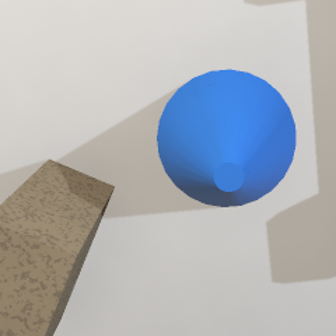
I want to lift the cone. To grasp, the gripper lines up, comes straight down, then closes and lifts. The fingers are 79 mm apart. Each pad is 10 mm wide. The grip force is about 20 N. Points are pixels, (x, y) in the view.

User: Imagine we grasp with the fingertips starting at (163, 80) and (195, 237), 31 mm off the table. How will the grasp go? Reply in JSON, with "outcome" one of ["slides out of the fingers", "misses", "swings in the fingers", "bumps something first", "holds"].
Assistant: {"outcome": "slides out of the fingers"}
